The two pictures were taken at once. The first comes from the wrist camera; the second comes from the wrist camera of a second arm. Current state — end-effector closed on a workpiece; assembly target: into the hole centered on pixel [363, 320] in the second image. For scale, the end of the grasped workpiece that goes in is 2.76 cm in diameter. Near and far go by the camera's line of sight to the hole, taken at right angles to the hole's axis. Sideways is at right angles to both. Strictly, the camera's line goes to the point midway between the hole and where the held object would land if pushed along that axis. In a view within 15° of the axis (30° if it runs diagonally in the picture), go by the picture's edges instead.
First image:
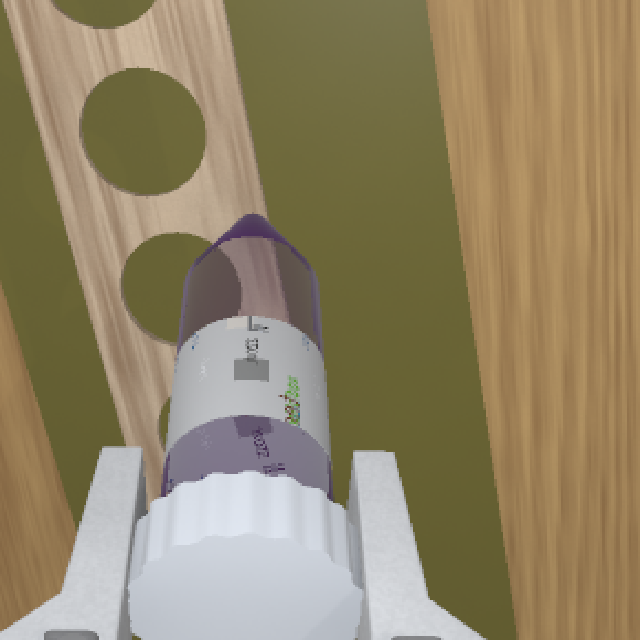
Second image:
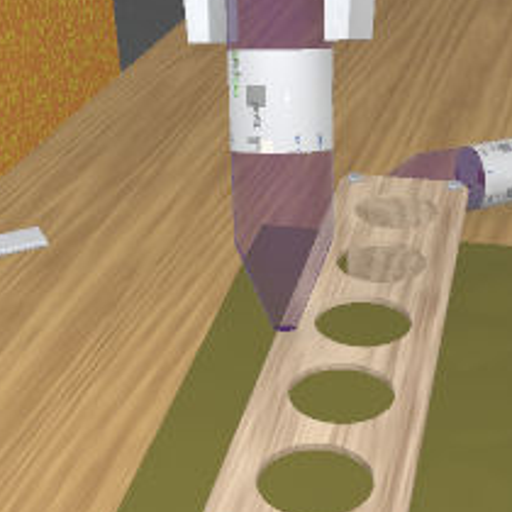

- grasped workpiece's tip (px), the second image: (284, 328)
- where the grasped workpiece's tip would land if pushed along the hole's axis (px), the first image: (254, 222)
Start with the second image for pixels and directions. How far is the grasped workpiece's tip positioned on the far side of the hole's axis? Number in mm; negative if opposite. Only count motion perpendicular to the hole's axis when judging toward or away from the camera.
-10
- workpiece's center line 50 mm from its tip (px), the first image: (249, 376)
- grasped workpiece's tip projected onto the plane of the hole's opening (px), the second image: (285, 337)
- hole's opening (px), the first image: (180, 291)
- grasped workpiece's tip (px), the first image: (252, 226)
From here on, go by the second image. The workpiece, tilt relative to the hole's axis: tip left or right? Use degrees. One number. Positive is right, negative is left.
1
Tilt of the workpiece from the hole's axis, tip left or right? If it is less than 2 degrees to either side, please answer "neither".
neither
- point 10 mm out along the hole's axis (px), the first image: (171, 306)
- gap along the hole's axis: 3 mm
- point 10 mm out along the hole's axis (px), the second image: (364, 290)
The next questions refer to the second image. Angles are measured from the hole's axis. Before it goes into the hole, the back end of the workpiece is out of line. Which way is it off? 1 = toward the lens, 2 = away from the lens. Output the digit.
2
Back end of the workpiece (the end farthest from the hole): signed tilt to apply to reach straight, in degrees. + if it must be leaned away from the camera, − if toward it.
-18°
